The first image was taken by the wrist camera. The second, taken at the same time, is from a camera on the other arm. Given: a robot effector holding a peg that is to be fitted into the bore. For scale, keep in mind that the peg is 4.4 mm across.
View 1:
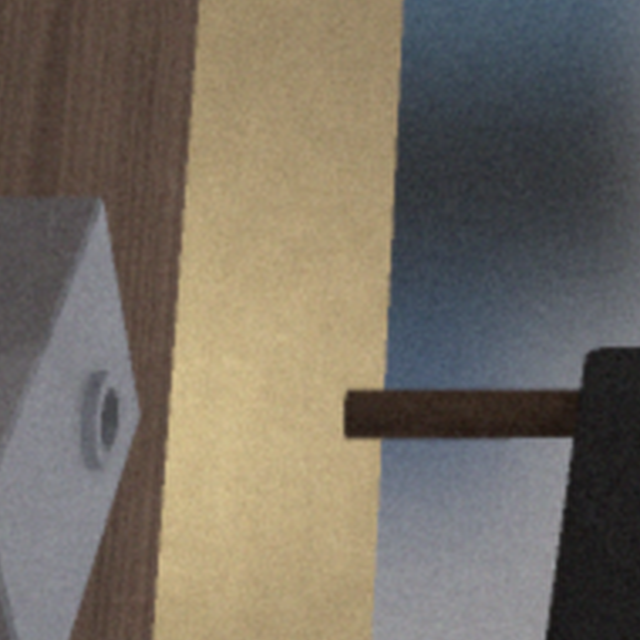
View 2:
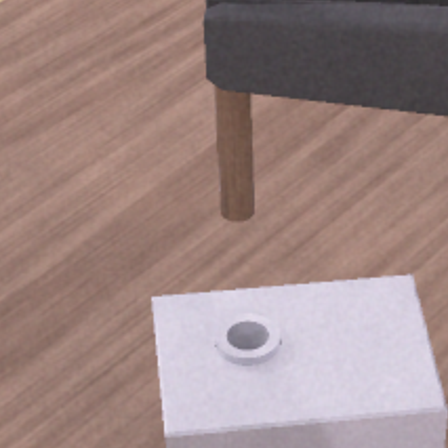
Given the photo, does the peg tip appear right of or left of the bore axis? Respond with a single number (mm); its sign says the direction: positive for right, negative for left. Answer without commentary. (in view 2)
-1

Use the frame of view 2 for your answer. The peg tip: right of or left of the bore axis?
Left
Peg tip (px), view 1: (346, 414)
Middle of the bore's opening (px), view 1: (109, 419)
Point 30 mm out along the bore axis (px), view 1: (438, 419)
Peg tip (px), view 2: (237, 211)
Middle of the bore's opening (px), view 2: (247, 335)
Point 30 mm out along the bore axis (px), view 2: (240, 155)
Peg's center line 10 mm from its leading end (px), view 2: (234, 145)
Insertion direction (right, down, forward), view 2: [0.00, 0.65, 0.76]
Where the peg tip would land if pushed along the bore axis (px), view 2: (243, 336)
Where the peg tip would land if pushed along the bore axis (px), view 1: (111, 414)
